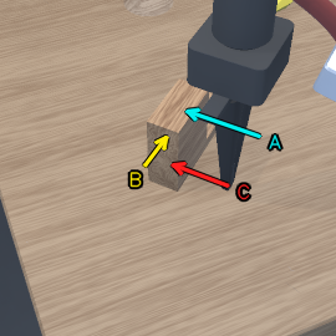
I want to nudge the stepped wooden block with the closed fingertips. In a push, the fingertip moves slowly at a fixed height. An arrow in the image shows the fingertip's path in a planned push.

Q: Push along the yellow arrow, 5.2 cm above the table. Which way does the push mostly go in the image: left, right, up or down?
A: up

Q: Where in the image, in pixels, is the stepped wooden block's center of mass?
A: (184, 130)

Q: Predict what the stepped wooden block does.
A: It slides along with almost no turn.
